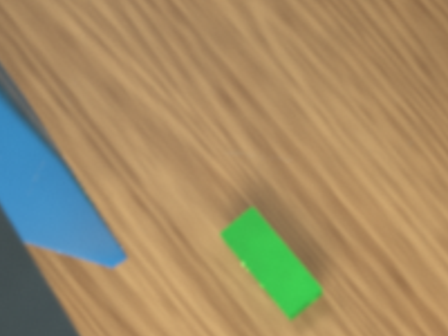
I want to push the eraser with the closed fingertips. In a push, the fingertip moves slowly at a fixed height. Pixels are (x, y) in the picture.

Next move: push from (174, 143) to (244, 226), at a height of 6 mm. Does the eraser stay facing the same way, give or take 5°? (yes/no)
yes
